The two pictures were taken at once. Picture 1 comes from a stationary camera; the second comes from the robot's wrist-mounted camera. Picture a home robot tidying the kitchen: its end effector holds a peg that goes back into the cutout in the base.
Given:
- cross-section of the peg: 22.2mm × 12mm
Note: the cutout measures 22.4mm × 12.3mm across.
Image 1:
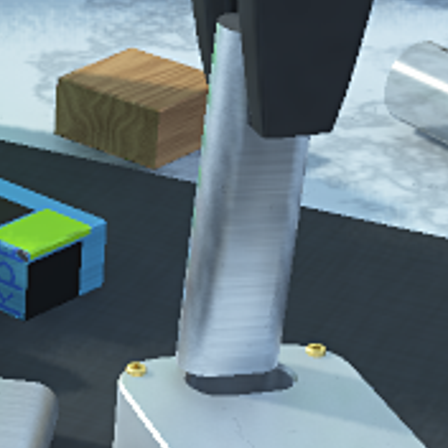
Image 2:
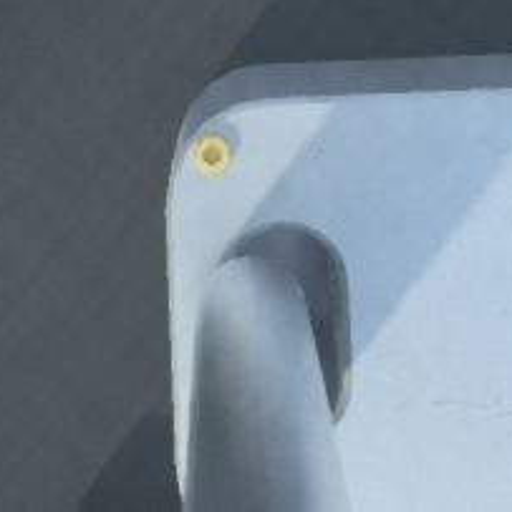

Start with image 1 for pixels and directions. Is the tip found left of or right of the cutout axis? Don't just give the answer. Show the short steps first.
Tip at (226, 361), cutout at (241, 377)
Gap along the axis ≈ 2.3 mm
Pushed straight in, it lands at (225, 370)
Its miss has a component of 16.2 px left
Scale that way ≈ 4.84 px/mm
Offset = 16.2 / 4.84 = 3.3 mm
So: Left
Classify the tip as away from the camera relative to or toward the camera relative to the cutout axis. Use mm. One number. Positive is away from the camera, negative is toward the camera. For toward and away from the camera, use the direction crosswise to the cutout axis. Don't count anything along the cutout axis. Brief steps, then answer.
Image 1: tip at (226, 361), cutout at (241, 377)
Image 2: tip at (253, 361), cutout at (286, 333)
Let g be the gap along the axis, d the offset away from image 1's camera, and s the offset to the right in image 1
s ≈ -3.4 mm
In image 1 it looks 3.2 mm out along the axis: 0.89 g + 0.46 d = 3.2
In image 2 it looks -3.8 mm across the axis (right is positive): -0.88 d + 0.47 s = -3.8
Solving: g = 2.3 mm, d = 2.5 mm
So: 2.5
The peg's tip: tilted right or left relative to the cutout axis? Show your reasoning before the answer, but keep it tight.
Tip at (226, 361)
50 mm back along its center line: (256, 140)
If it were straight, that would be at (246, 139)
The difference has a component of 9.6 px right
At about 5.03 px/mm, that's 9.6 / 5.03 = 1.9 mm
Its back end leans asin(1.9 / 50) = 2° that way, so its tip points left
So: Left
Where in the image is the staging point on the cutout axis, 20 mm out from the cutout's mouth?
(249, 291)
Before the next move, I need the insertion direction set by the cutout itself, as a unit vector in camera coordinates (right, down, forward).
[-0.02, 0.90, 0.43]
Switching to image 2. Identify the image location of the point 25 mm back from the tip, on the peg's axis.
(261, 473)
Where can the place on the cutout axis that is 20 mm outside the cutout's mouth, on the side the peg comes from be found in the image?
(295, 418)
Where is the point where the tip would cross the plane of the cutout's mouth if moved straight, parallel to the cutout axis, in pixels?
(253, 353)
